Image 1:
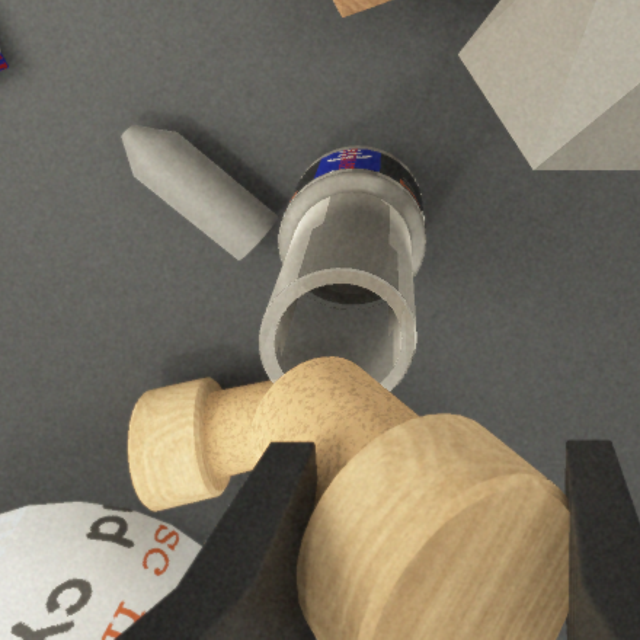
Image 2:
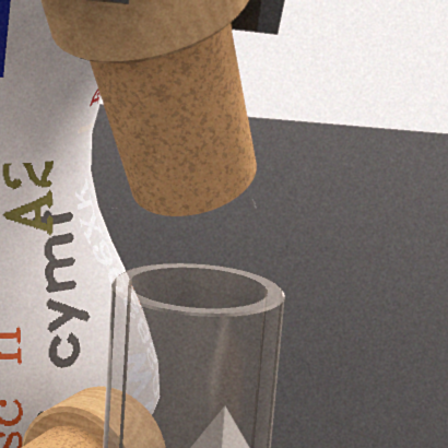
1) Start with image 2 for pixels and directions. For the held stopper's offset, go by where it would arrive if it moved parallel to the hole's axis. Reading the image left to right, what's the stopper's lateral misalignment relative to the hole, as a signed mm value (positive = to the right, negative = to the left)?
-2 mm

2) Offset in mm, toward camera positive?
-5 mm

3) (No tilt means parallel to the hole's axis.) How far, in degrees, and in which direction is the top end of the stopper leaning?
14.7° to the left

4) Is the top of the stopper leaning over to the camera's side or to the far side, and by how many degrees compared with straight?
To the camera's side, 24.0 degrees.

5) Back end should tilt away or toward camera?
away

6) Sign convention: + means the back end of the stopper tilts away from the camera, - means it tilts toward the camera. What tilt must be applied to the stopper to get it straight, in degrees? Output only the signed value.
+24.0
